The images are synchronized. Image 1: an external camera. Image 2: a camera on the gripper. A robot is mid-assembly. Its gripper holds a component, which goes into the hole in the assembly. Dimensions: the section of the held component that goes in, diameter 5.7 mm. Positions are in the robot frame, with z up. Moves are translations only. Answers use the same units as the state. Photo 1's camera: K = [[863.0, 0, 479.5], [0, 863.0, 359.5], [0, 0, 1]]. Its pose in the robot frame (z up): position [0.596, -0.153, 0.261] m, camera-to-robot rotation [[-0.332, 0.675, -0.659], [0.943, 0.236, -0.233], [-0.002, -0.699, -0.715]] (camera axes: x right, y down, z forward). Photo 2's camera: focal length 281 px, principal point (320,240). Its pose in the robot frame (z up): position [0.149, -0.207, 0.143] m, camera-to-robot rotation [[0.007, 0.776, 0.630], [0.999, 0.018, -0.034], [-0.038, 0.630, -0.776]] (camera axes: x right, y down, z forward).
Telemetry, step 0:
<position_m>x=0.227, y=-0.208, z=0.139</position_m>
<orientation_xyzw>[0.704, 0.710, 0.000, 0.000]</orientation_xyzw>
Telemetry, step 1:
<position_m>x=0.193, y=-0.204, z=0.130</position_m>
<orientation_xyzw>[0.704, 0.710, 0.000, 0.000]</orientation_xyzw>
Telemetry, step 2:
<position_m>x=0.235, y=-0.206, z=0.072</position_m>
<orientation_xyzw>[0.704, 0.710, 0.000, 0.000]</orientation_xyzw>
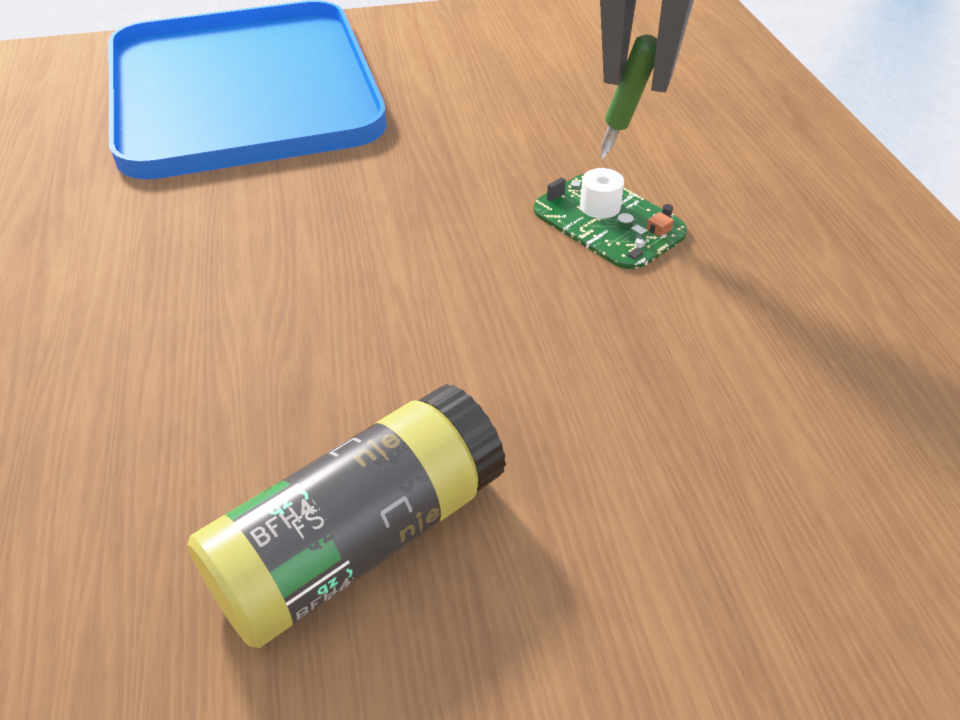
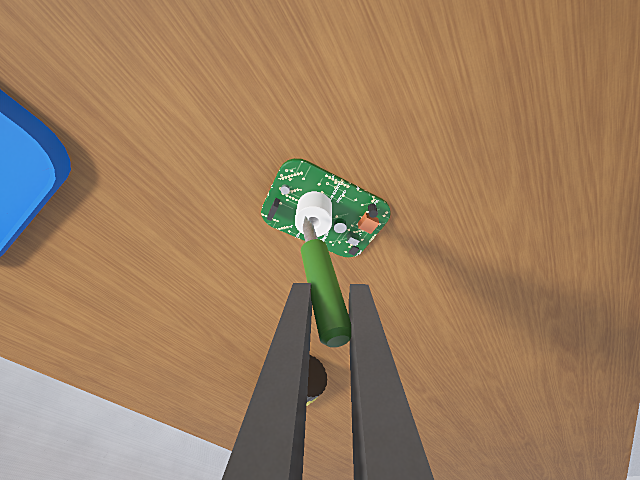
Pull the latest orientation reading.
[0.704, 0.710, 0.000, 0.000]
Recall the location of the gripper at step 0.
x=0.227, y=-0.208, z=0.139
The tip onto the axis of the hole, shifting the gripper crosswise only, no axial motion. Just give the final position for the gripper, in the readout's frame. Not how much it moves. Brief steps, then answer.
Now at x=0.235, y=-0.206, z=0.072
Move by x=0.008, y=0.003, z=0.000
x: 0.235 + 0.008 = 0.243
y: -0.206 + 0.003 = -0.203
z: 0.072 + 0.000 = 0.072
So: x=0.243, y=-0.203, z=0.072
